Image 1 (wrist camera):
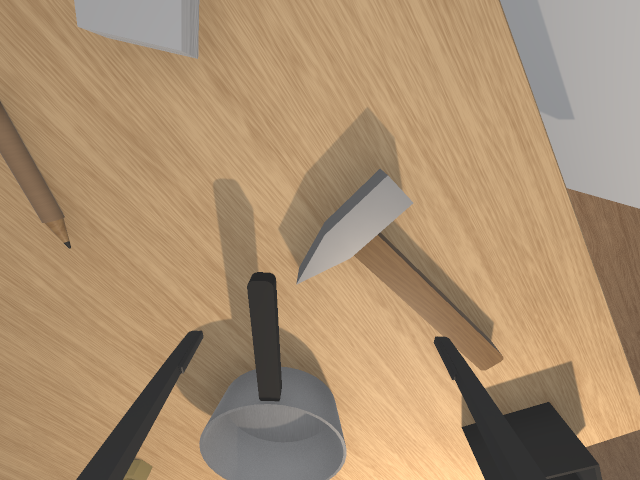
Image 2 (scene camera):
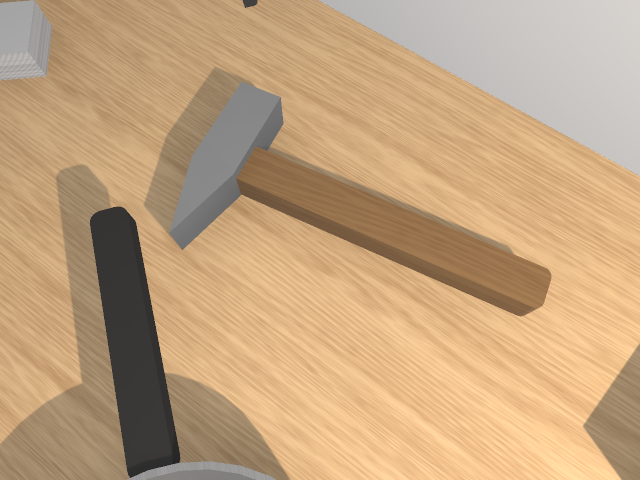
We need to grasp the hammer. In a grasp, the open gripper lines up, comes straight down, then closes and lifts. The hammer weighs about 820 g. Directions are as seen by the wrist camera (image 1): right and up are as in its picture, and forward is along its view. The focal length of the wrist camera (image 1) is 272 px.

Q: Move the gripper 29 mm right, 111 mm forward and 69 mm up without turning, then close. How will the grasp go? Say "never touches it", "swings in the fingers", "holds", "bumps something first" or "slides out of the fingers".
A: swings in the fingers

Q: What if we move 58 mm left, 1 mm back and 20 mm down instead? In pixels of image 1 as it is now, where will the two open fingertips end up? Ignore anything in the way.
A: [76, 377] and [309, 383]

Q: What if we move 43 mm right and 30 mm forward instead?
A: [300, 315] and [487, 320]
